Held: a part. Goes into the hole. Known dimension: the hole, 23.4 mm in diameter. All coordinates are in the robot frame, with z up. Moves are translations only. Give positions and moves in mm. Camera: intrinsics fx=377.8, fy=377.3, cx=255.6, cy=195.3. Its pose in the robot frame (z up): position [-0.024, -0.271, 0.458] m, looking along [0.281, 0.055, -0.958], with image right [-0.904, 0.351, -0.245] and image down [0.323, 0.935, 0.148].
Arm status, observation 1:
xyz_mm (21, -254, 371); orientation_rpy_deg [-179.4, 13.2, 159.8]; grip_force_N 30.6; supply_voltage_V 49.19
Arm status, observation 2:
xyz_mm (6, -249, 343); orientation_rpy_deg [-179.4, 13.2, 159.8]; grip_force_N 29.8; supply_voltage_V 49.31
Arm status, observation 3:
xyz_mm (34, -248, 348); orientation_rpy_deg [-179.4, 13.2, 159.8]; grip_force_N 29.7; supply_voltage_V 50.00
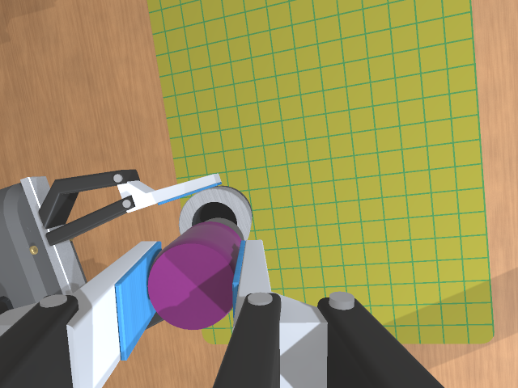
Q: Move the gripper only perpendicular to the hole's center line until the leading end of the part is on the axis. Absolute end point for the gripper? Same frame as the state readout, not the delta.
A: (37, -254, 349)
